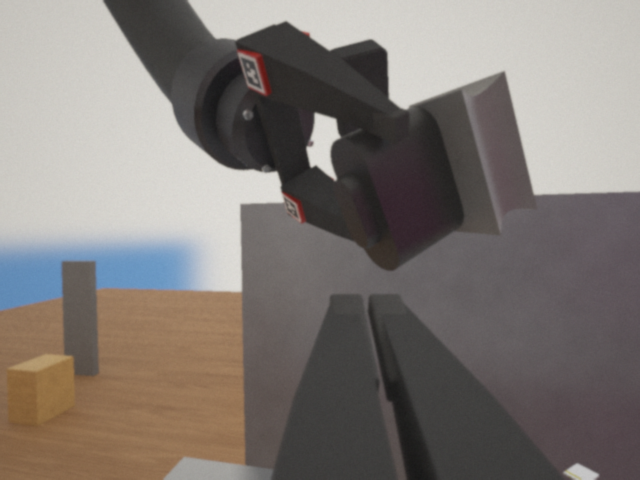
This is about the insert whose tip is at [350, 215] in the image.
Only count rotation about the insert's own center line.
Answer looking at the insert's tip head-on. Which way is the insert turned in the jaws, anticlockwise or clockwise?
anticlockwise
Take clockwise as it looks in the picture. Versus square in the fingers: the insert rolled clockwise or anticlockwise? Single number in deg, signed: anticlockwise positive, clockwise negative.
31
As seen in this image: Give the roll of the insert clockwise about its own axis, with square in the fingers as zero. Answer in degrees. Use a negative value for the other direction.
-31
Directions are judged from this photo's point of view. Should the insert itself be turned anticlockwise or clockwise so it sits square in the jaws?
clockwise
